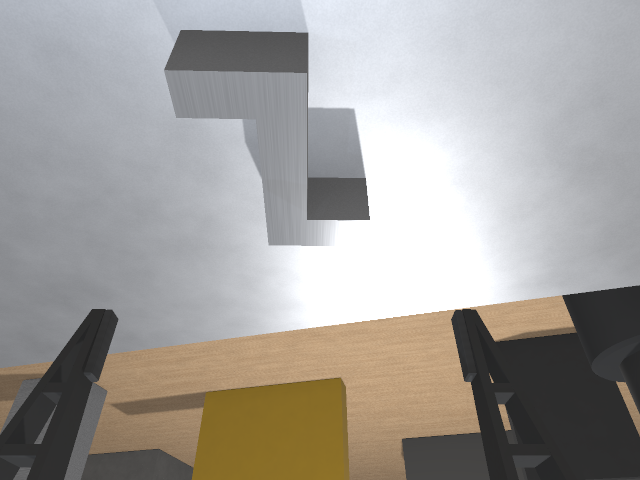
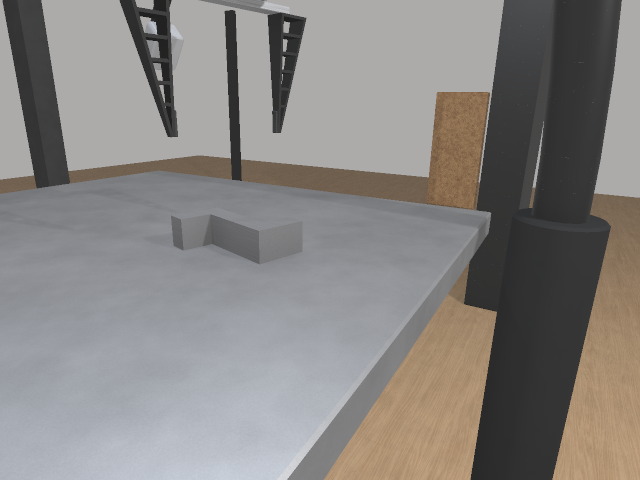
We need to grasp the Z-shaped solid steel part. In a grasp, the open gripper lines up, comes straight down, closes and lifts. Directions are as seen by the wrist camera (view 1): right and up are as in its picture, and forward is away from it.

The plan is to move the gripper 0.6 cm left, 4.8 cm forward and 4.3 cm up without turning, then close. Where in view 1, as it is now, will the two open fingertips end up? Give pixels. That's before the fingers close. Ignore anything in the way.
(155, 187) and (402, 187)

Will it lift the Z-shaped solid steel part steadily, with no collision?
No

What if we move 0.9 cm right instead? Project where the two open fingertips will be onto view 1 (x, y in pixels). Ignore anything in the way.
(147, 313) and (483, 313)

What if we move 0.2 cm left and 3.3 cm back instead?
(42, 337) and (487, 337)

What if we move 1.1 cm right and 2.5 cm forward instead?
(178, 302) and (462, 302)

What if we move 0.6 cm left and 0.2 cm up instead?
(94, 307) and (431, 308)
